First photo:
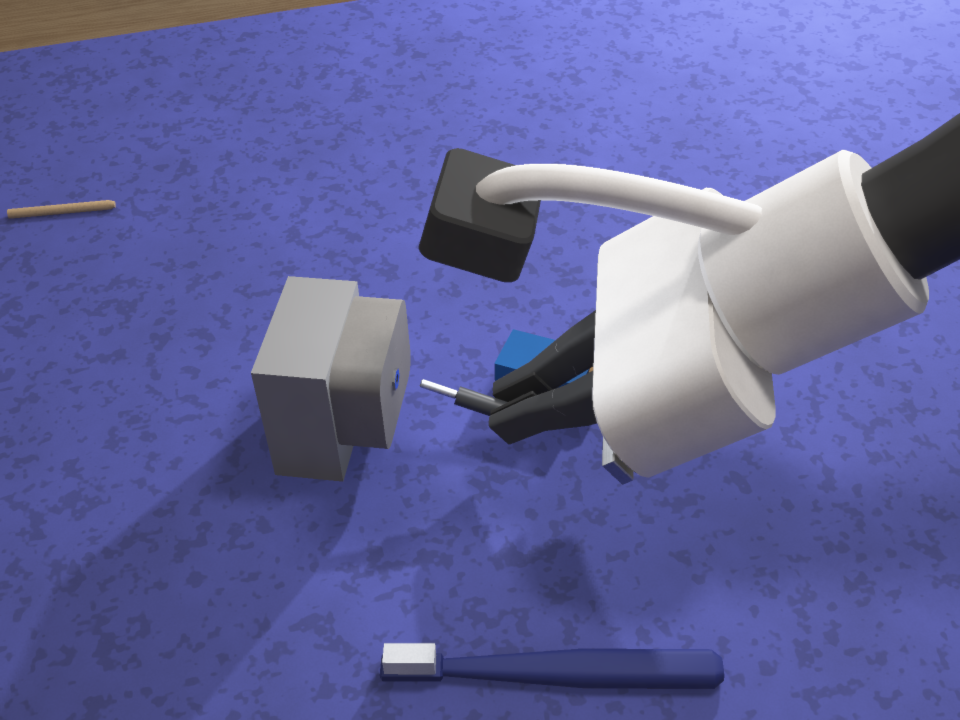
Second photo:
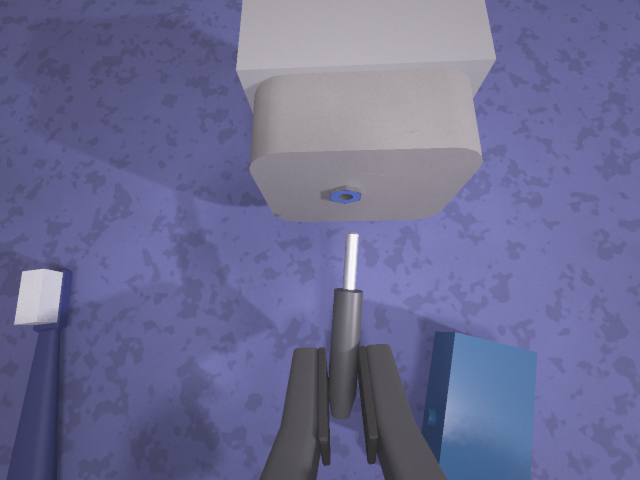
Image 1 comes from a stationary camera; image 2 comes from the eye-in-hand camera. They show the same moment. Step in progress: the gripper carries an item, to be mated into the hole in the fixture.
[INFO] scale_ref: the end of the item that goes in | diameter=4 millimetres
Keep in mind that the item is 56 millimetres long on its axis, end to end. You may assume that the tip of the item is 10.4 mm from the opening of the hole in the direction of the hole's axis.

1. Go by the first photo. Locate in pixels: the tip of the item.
(420, 382)
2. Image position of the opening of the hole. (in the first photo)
(397, 379)
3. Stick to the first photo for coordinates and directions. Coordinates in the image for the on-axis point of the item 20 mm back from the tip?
(460, 396)
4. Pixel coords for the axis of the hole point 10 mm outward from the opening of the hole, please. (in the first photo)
(418, 380)
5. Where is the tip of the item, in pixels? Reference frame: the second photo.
(352, 232)
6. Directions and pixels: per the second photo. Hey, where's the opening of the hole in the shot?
(345, 197)
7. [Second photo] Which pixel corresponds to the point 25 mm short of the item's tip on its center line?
(347, 312)
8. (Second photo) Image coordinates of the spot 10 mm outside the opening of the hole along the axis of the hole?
(346, 227)
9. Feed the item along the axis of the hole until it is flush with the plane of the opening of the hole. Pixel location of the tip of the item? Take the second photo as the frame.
(351, 201)
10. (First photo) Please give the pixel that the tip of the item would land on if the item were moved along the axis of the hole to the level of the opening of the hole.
(398, 381)
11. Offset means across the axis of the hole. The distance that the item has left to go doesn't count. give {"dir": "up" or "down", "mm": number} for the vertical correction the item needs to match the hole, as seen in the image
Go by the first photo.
{"dir": "up", "mm": 0.9}
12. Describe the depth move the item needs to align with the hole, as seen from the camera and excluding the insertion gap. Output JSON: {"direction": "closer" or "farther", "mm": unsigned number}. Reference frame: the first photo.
{"direction": "closer", "mm": 4.0}
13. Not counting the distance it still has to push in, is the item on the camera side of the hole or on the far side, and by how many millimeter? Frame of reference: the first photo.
On the far side, 4.0 mm.
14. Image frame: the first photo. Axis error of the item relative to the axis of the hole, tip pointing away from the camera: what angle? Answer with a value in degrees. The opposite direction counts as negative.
-8
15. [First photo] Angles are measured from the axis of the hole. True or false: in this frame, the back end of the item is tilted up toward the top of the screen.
False
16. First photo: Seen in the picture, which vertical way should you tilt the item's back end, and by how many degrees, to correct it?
Up, 14°
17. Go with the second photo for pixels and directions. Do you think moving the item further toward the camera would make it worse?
No
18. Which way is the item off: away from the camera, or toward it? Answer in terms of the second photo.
away
